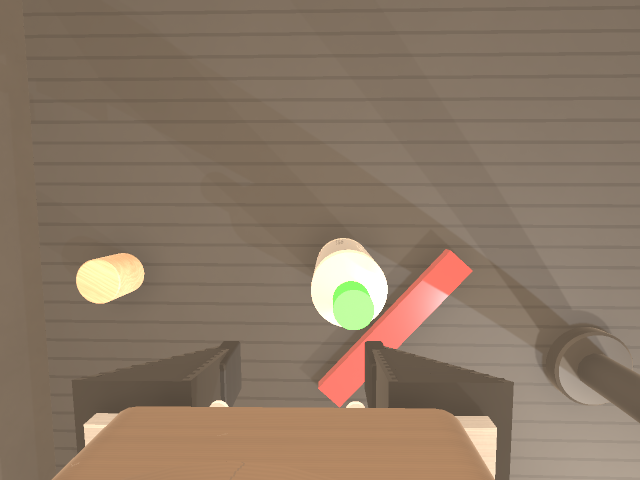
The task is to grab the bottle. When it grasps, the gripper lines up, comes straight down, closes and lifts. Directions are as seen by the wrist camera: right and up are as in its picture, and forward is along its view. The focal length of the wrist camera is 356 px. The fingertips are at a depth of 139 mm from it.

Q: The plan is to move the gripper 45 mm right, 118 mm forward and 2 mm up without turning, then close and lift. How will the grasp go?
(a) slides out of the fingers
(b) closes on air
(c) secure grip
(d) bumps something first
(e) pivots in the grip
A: d
